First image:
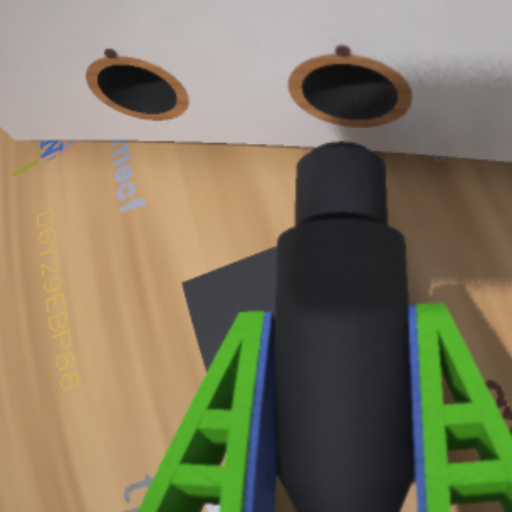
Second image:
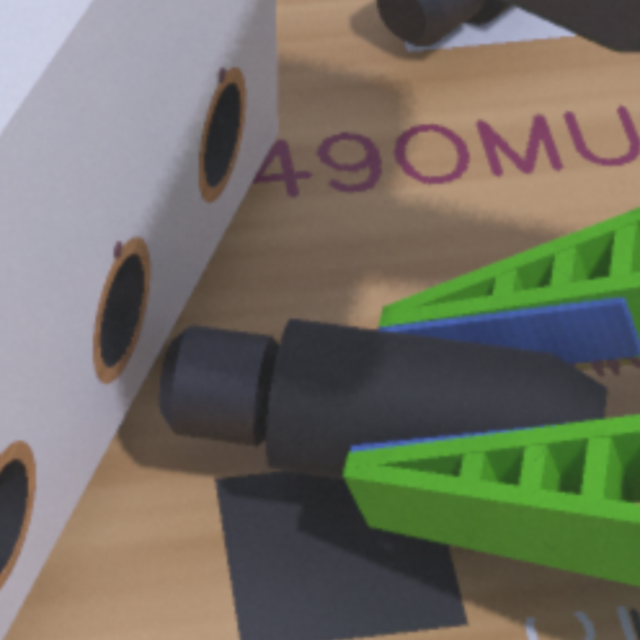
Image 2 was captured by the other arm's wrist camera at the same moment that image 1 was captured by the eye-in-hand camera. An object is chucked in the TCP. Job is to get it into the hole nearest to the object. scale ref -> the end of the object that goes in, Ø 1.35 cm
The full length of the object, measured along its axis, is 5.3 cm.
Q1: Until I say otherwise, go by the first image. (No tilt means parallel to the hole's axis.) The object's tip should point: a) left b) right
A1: b

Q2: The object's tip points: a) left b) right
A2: a

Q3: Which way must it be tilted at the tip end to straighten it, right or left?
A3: right

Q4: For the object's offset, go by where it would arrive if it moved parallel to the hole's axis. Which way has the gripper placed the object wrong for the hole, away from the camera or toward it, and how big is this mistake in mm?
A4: Away from the camera, 8 mm.

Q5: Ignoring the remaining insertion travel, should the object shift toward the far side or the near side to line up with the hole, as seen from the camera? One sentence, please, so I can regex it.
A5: It should shift toward the near side.
